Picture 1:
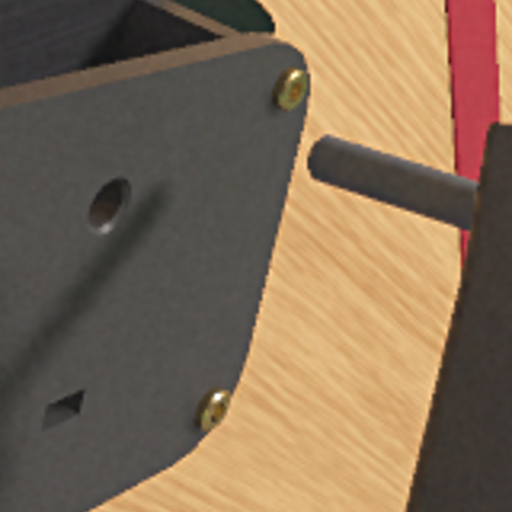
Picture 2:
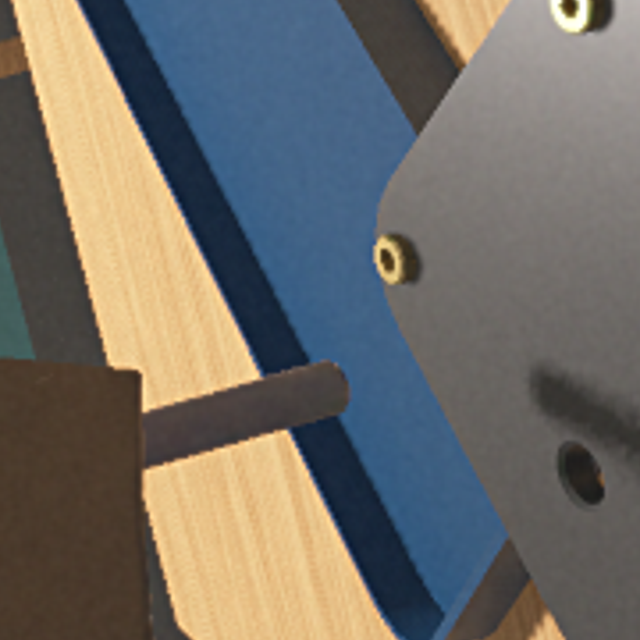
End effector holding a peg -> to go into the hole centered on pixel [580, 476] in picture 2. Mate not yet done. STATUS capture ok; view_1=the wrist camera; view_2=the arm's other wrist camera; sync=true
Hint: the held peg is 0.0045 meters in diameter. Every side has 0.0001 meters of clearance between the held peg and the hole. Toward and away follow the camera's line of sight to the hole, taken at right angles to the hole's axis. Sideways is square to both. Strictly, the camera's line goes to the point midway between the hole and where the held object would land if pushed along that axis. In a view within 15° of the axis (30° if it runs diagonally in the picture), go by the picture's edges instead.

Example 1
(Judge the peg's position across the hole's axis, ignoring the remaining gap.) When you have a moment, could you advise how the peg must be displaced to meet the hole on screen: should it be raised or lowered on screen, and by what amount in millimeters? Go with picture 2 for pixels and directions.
Lowered, 12 mm
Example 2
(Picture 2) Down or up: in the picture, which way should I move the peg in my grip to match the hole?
down
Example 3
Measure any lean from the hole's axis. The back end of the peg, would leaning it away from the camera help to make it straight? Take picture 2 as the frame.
No
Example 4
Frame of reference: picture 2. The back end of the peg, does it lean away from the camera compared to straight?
Yes
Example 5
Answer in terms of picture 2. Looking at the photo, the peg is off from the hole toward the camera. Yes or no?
No
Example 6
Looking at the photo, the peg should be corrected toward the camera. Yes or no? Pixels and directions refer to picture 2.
Yes
